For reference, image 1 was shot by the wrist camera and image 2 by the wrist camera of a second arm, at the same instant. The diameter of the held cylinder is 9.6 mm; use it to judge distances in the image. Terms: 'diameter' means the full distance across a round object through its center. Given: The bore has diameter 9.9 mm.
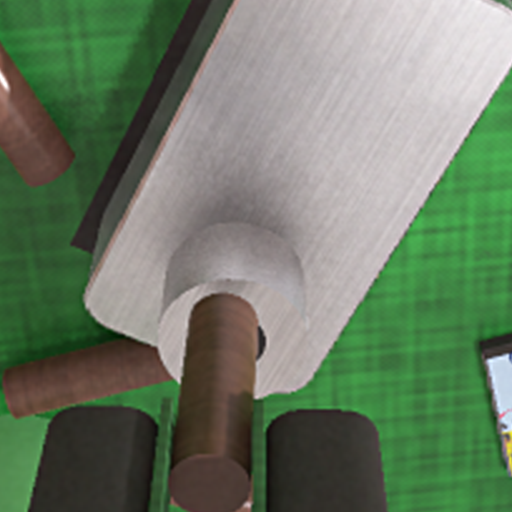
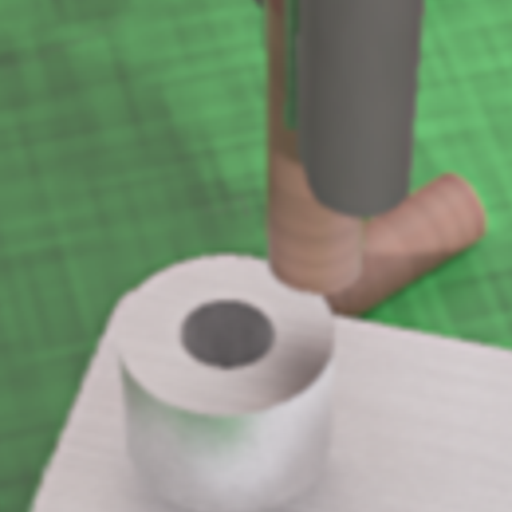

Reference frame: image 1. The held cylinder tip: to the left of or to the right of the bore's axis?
Left

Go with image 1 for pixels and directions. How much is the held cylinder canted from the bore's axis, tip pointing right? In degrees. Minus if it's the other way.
1

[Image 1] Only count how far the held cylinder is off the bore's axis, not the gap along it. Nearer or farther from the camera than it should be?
nearer

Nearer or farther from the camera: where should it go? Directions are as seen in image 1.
farther
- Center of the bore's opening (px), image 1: (232, 342)
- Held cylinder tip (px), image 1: (223, 321)
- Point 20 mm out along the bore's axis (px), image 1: (229, 434)
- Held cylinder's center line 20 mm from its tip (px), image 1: (215, 417)
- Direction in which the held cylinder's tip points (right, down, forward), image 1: [0.04, -0.44, 0.90]
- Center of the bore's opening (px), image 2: (227, 333)
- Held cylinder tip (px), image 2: (314, 260)
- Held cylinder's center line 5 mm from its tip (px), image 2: (315, 223)
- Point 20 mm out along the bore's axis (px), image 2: (224, 186)
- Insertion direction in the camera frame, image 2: [-0.05, 0.58, 0.81]
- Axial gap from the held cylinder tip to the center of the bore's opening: 7.6 mm
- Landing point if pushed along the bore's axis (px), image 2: (313, 314)
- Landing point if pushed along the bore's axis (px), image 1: (225, 289)

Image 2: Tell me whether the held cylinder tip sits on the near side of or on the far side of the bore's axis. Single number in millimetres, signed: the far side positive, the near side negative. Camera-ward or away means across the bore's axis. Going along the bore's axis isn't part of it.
2.9

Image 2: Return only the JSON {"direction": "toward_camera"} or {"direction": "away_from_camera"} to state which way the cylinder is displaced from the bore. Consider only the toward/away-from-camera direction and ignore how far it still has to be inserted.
{"direction": "away_from_camera"}
